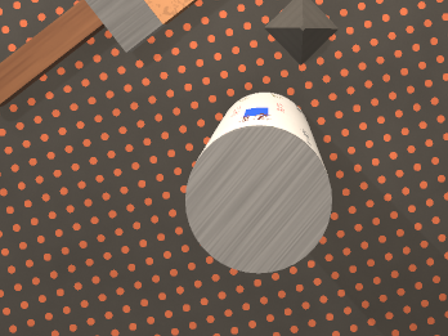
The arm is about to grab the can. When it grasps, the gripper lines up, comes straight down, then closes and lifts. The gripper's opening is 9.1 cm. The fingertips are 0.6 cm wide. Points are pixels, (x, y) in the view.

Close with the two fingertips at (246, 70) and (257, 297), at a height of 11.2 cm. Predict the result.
It's held firmly, and lifts cleanly.
